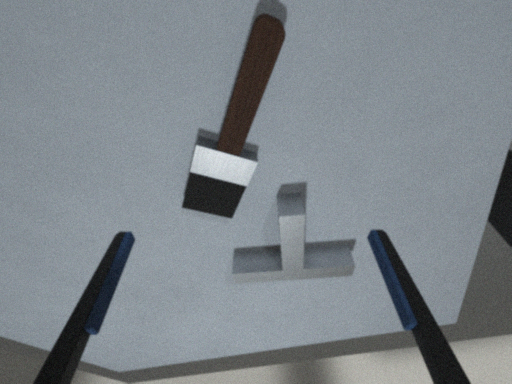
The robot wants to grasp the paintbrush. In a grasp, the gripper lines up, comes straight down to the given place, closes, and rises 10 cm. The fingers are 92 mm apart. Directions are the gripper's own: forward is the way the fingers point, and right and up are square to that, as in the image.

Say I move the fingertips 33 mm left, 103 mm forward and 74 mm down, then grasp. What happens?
It's held firmly, and lifts cleanly.

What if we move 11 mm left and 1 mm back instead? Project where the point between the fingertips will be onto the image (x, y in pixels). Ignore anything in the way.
(223, 237)

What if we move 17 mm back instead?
(252, 273)

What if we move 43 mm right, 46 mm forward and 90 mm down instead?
(309, 257)

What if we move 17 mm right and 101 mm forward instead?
(275, 113)

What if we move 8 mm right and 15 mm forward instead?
(269, 207)

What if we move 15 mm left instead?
(214, 234)
